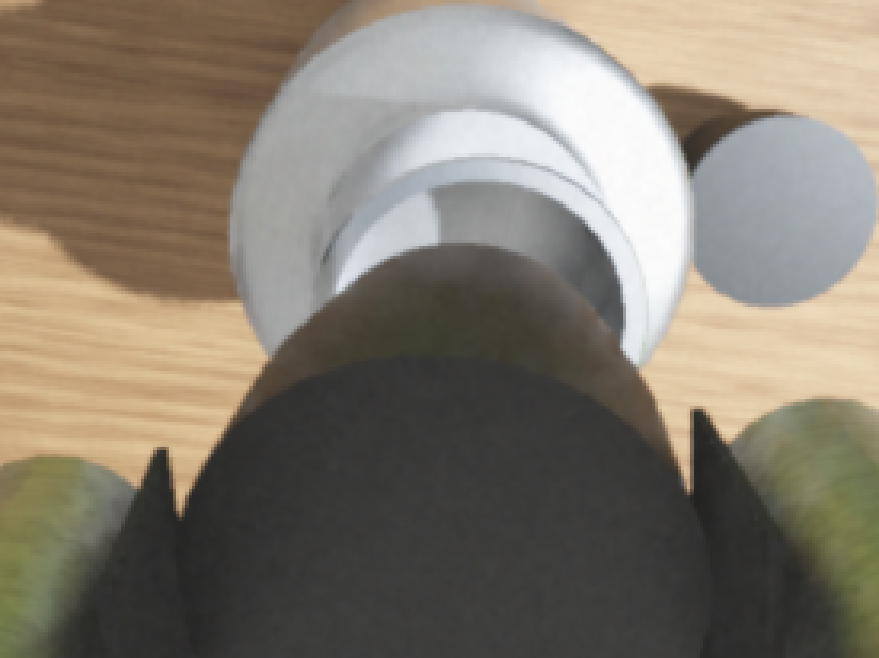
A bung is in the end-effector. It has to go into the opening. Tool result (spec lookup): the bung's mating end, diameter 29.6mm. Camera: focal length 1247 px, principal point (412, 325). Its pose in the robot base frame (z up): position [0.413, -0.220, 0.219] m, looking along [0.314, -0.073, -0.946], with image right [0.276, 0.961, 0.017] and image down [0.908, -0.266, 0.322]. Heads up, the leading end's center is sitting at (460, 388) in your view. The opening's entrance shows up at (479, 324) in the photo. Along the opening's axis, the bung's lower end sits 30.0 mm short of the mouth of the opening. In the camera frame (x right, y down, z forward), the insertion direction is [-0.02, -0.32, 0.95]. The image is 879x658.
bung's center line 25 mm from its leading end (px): (439, 580)
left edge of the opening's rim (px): (335, 350)
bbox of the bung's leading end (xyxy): [306, 243, 617, 519]
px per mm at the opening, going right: 9.8
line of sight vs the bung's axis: 27 degrees
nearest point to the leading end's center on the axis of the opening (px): (505, 446)
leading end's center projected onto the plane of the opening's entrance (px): (444, 277)
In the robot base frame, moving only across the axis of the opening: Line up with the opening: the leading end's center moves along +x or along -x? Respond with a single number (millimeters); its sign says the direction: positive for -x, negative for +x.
-5.8
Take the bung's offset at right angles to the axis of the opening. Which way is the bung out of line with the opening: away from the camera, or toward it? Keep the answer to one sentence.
It is out of line toward the camera.
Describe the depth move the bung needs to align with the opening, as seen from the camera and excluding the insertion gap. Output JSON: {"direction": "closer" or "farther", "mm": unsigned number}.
{"direction": "farther", "mm": 5.5}
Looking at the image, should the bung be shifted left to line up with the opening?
No
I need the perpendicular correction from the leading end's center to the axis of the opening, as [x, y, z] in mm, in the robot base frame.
[5.8, 2.1, 0.0]
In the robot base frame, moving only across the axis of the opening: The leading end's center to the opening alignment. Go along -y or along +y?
+y
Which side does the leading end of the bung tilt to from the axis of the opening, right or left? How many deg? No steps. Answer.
right, 7 degrees
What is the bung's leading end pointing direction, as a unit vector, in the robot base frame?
[-0.06, 0.13, -0.99]
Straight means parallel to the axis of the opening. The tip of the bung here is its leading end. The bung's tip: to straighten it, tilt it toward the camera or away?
Away, by 4°.
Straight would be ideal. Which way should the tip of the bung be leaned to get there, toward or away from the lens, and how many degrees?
Away from the lens, 4°
